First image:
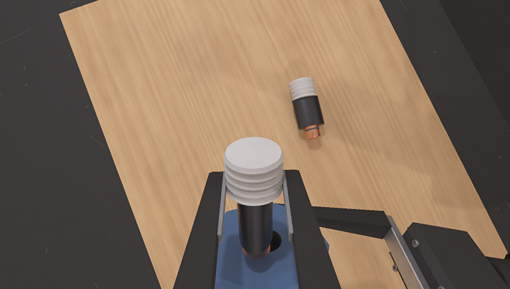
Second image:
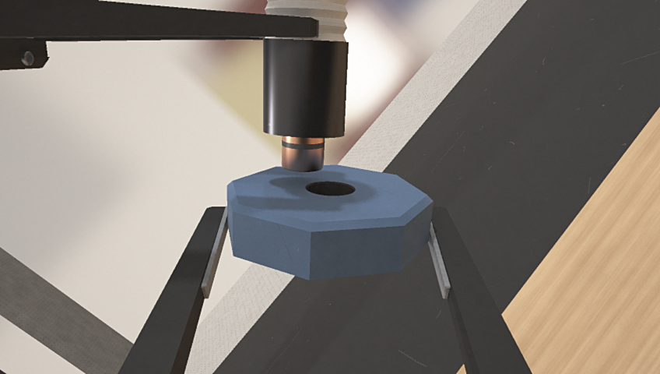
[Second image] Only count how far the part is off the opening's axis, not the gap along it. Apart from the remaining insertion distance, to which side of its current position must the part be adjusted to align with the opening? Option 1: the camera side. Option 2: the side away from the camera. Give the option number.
1

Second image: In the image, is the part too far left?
Yes

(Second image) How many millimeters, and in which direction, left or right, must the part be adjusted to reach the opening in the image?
9.6 mm, right

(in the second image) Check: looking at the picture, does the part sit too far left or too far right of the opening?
Too far left
